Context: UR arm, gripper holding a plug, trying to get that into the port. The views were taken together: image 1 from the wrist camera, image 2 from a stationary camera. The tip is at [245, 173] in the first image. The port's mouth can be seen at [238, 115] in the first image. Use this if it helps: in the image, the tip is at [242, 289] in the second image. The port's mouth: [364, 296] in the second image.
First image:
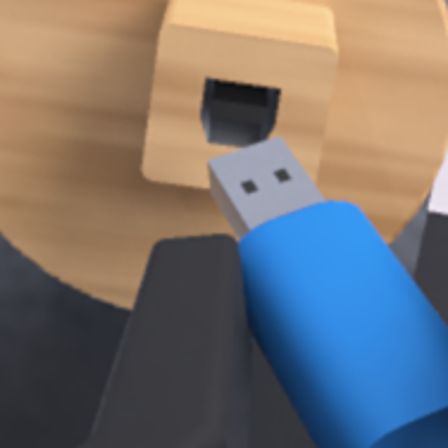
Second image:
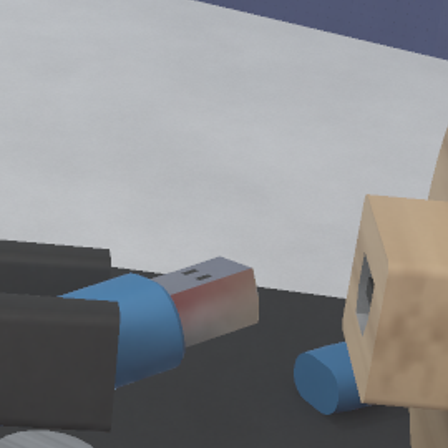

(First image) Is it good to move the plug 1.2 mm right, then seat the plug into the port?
No. That move goes the wrong way. Swing the plug's tail end 26 degrees left and 14 degrees towards the camera, pivoting on its tip. Twist it 15 degrees clockwise, as seen from its tail end. Move the plug 1.2 mm left. Then slide it straight in.
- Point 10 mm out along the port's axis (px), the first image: [235, 152]
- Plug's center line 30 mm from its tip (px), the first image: [384, 389]
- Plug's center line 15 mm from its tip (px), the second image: [134, 325]
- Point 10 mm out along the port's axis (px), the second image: [282, 289]
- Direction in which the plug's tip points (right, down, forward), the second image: [0.91, -0.27, 0.32]
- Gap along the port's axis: 15.0 mm
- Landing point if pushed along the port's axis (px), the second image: [365, 300]
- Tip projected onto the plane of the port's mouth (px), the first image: [248, 115]
